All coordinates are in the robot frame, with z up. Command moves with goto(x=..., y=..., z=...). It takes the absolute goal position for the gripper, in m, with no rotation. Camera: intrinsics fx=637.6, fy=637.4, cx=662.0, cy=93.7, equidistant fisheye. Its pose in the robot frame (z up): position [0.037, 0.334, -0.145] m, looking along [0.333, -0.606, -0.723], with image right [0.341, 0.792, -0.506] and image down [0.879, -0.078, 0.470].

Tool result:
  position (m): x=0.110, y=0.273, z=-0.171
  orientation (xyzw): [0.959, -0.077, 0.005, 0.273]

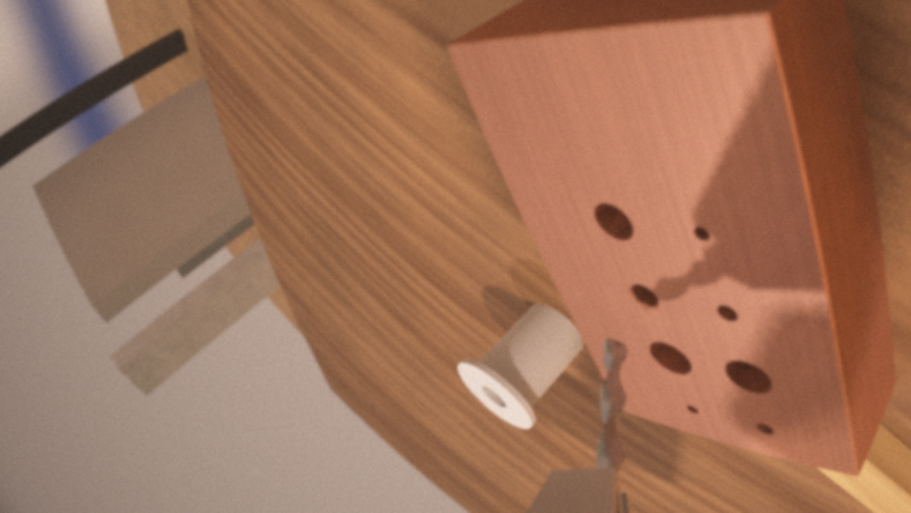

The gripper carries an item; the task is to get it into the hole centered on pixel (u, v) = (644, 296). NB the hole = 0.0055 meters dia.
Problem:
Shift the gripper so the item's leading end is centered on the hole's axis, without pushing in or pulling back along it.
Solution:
goto(x=0.105, y=0.277, z=-0.171)
